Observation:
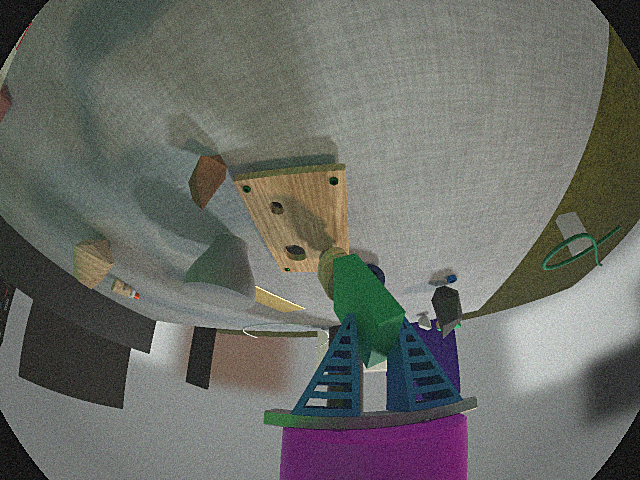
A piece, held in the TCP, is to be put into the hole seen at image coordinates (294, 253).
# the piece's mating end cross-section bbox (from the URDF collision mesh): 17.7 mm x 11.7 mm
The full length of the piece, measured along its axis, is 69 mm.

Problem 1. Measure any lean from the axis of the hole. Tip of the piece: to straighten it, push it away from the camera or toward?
Toward
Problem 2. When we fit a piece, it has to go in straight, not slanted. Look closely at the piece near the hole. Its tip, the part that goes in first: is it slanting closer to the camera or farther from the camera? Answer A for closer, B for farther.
B
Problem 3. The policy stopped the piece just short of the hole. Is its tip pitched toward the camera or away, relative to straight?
Its tip is pitched away from the camera.
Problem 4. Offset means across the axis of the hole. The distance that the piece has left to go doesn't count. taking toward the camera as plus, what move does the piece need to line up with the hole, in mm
-5 mm
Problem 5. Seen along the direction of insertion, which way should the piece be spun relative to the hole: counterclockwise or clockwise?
It should be spun counterclockwise.
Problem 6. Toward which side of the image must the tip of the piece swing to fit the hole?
Right
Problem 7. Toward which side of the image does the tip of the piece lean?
Left
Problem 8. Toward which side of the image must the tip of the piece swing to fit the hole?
Right
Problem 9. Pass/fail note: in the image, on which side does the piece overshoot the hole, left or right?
Right
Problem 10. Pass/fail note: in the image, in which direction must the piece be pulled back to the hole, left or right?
Left
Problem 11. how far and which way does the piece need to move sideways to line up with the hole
22 mm left
